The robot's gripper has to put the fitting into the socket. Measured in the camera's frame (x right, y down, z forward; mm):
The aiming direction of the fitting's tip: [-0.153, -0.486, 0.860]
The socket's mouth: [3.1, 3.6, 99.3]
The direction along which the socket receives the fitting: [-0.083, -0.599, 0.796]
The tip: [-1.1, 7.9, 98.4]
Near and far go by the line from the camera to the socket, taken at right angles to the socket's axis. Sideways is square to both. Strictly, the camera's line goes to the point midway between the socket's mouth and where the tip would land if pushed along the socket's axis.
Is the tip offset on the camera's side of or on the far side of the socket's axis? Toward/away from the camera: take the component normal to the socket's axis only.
Far side
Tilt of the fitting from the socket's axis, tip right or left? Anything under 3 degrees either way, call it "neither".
Left
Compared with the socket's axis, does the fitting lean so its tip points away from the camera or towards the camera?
Away
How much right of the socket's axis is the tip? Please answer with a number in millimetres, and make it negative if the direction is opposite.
-4.8
